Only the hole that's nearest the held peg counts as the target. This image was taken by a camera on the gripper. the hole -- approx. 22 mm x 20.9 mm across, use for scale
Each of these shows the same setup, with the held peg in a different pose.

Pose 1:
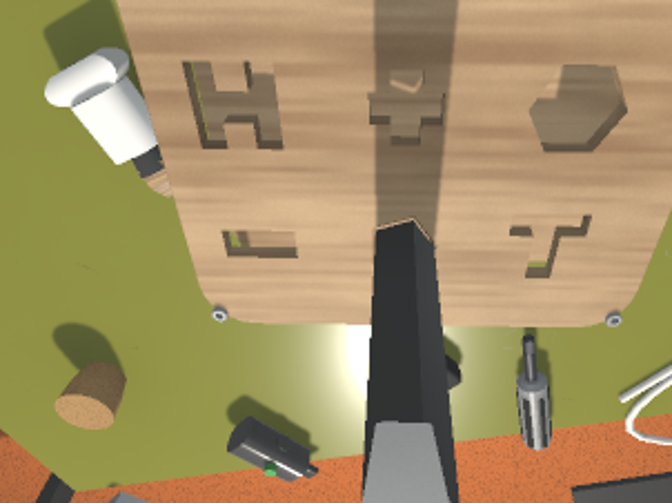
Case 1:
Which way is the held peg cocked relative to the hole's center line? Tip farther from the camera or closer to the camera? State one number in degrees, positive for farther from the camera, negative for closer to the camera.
0.0

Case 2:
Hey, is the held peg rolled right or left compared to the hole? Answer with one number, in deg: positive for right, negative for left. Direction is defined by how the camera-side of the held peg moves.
0.0

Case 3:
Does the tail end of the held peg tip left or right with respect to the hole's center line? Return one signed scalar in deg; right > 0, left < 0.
0.0
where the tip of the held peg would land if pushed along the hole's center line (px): (402,246)

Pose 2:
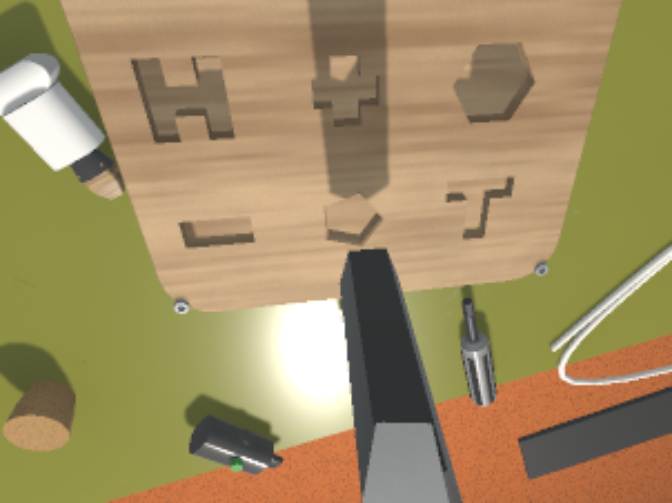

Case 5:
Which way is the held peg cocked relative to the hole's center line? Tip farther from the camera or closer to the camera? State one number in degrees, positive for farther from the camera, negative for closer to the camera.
+7.2

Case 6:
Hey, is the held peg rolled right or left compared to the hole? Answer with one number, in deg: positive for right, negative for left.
+17.0

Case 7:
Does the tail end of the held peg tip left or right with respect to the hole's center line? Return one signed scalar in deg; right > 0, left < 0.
-1.6
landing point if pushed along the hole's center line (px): (360,238)
